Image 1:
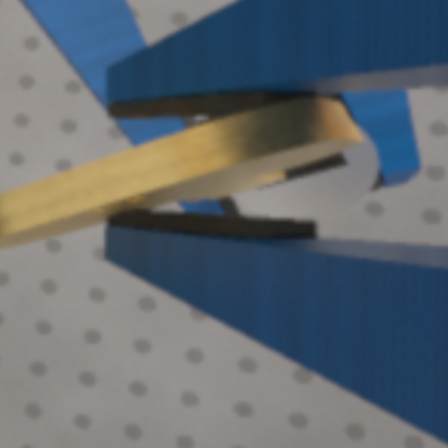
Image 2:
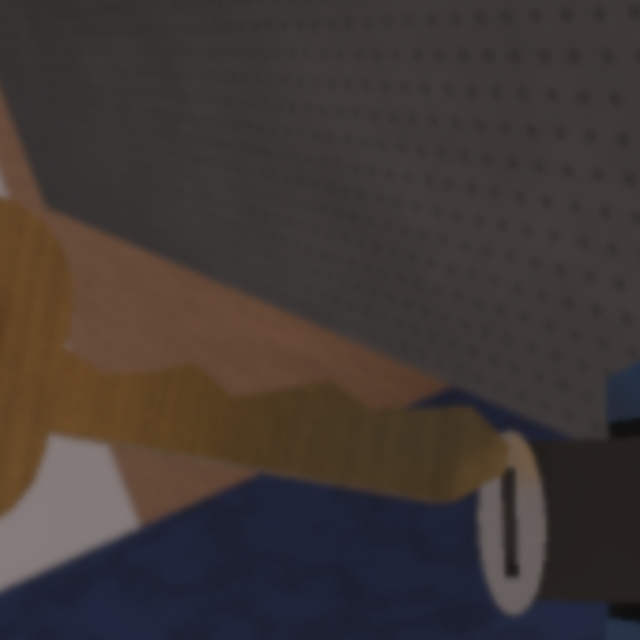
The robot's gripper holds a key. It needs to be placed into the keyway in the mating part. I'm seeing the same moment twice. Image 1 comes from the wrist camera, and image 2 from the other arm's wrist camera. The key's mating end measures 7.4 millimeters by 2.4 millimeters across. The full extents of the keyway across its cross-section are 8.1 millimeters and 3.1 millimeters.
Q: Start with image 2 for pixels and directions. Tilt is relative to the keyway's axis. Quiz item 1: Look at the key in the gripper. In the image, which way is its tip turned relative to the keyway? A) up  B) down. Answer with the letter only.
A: B

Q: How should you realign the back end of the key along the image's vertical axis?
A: Tilt it down

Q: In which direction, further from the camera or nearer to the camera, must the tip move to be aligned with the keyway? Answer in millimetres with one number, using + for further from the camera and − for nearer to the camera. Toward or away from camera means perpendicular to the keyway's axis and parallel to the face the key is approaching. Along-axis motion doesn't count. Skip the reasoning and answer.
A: -0.3

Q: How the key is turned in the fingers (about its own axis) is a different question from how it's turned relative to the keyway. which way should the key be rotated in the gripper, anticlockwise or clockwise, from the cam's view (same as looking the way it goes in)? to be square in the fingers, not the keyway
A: clockwise

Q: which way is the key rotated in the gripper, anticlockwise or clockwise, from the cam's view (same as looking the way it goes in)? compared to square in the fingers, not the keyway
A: anticlockwise

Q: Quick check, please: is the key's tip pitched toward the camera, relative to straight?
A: No

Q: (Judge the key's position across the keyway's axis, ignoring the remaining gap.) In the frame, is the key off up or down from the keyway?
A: up

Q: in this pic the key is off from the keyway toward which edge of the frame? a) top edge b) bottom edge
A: a
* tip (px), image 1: [246, 180]
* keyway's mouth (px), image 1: [295, 165]
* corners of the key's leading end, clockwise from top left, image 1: [229, 174], [252, 167], [263, 186], [239, 192]
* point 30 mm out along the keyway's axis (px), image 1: [357, 203]
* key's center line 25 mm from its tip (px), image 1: [194, 182]
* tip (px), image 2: [497, 460]
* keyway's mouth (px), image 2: [510, 523]
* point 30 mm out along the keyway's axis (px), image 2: [77, 529]
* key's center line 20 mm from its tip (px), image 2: [215, 412]
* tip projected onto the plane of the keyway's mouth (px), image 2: [507, 460]
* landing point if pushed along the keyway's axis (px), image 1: [245, 179]
